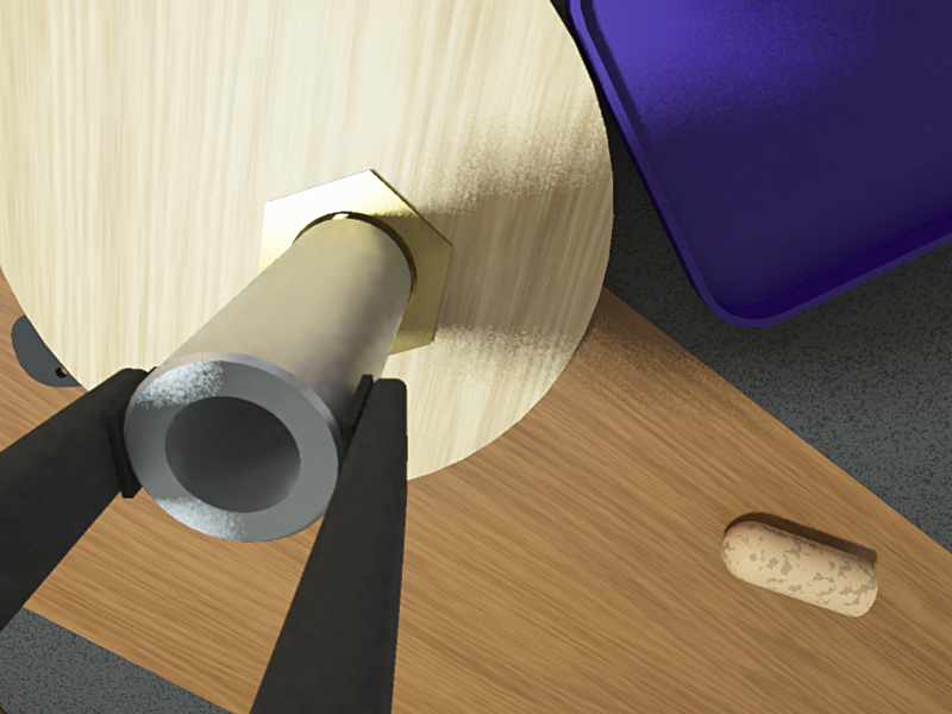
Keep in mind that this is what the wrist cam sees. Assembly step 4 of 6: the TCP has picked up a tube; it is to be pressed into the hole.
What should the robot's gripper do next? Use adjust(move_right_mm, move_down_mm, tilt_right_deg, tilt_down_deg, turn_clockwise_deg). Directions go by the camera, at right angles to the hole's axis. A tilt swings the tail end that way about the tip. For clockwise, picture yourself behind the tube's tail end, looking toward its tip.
adjust(0.0, 0.0, 0, 0, 0)

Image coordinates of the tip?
[348, 280]

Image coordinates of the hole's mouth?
[351, 276]

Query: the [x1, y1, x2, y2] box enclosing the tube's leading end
[286, 218, 410, 338]

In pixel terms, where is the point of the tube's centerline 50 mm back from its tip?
[301, 352]

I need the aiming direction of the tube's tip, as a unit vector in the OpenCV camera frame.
[0.03, -0.41, 0.91]

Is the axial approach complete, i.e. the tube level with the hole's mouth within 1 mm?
no

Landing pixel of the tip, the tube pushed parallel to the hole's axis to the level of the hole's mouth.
[351, 276]

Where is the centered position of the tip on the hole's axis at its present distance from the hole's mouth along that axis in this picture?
[348, 281]

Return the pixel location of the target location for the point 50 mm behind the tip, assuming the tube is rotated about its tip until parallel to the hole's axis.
[301, 352]
